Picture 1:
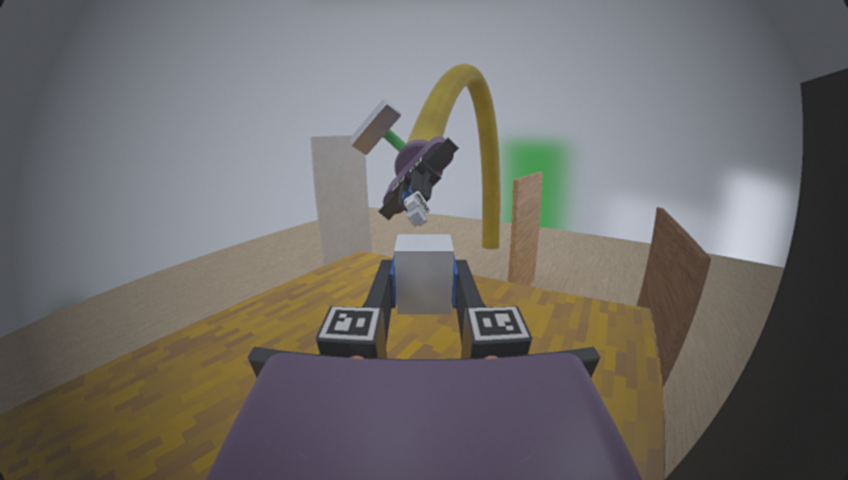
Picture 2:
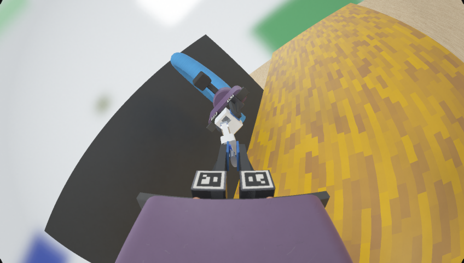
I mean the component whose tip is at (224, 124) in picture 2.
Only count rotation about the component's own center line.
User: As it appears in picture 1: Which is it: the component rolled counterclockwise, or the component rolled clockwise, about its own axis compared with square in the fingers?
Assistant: Clockwise
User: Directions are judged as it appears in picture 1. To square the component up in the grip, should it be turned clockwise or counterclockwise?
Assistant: Counterclockwise
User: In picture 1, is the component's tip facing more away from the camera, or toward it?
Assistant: Toward
